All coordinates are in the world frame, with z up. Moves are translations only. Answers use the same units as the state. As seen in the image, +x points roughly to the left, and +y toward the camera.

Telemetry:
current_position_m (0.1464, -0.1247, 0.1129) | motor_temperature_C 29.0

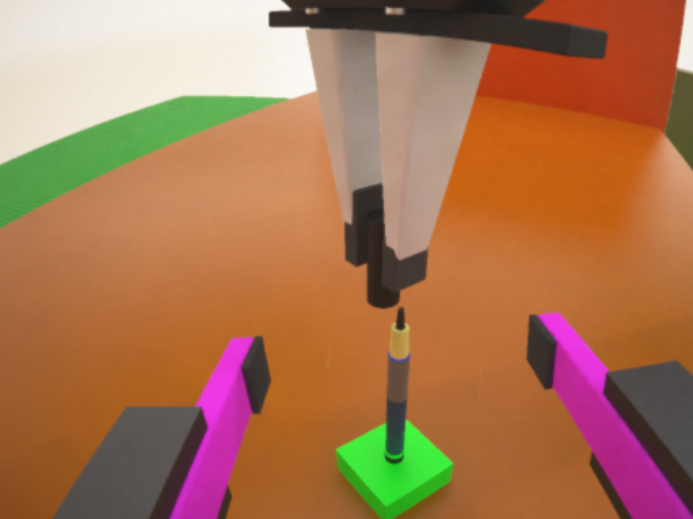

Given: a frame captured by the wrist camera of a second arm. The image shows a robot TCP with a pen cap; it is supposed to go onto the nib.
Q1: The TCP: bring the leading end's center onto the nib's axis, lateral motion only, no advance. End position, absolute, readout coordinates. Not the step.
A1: (0.1402, -0.1250, 0.1129)
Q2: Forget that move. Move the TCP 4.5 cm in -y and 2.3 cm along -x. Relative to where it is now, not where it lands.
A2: (-0.0230, -0.0450, 0.0000)
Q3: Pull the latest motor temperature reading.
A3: 29.0 C
